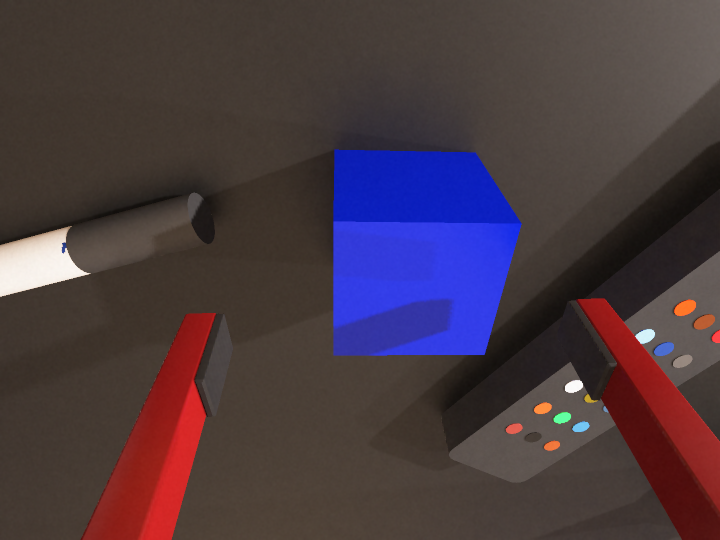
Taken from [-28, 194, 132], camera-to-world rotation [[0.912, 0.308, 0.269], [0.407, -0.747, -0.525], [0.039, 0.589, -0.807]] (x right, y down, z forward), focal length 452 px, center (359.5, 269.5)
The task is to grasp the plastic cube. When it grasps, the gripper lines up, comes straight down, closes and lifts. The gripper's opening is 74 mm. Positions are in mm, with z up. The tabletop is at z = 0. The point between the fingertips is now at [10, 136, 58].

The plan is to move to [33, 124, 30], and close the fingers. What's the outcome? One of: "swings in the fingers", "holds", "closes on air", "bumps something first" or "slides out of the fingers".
holds

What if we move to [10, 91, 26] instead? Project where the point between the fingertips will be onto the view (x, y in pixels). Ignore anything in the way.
[326, 348]

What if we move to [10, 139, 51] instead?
[400, 293]

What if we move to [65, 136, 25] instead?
[541, 300]

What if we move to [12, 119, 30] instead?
[367, 300]
